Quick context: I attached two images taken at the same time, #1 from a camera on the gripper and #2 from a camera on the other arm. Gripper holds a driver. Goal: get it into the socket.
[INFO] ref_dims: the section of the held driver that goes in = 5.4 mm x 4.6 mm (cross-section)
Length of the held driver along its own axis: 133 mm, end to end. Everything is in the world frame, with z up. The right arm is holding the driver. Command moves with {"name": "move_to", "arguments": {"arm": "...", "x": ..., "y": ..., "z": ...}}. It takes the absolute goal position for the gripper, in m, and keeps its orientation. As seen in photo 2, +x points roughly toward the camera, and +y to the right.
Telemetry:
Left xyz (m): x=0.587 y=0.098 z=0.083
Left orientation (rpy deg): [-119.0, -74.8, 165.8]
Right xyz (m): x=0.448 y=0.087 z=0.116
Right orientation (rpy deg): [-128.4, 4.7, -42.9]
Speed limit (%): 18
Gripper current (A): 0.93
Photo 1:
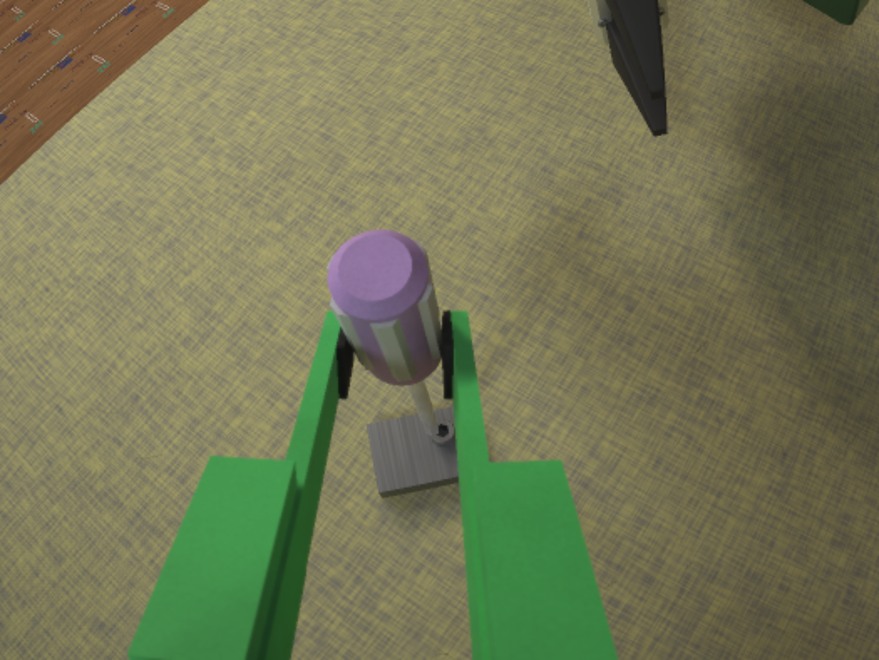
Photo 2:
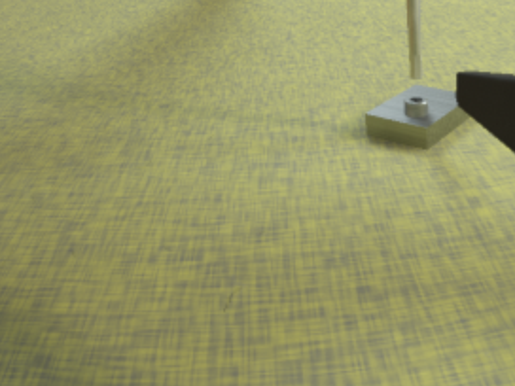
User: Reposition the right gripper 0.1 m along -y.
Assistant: {"name": "move_to", "arguments": {"arm": "right", "x": 0.448, "y": -0.013, "z": 0.116}}
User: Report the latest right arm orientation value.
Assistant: [-128.4, 4.7, -42.9]
